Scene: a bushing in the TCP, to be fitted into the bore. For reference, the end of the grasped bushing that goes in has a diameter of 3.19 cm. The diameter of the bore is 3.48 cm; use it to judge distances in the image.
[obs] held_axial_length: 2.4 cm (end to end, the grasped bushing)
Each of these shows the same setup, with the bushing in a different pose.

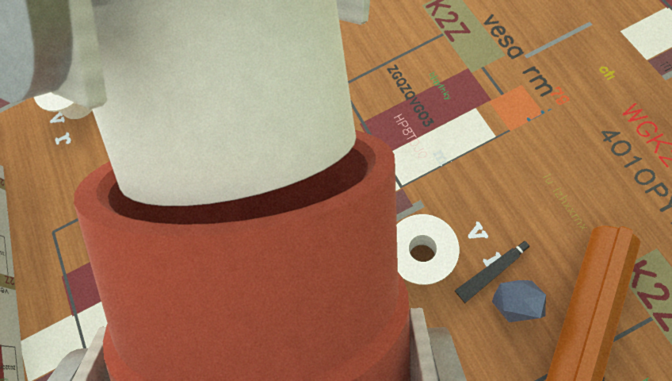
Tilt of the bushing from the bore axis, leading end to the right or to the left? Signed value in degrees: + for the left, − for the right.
-5
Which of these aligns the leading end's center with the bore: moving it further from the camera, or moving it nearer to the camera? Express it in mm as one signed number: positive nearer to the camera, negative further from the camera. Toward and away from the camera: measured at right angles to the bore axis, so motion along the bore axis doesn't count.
+0.2
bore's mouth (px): (241, 164)
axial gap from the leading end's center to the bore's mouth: 1.6 mm

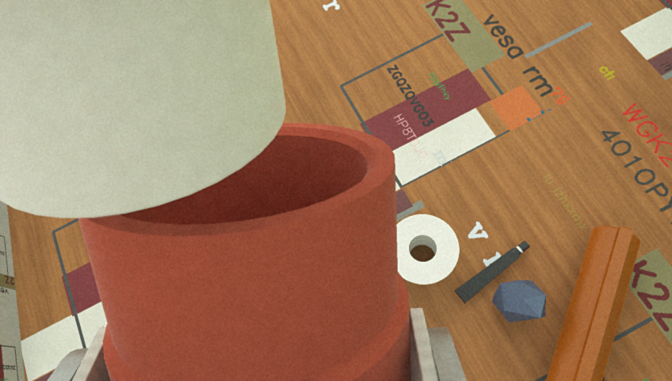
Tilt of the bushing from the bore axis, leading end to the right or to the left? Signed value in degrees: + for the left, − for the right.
-5
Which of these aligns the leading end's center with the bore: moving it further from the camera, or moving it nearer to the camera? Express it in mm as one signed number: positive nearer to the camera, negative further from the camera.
-8.3
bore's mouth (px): (241, 164)
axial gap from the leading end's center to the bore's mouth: 9.3 mm
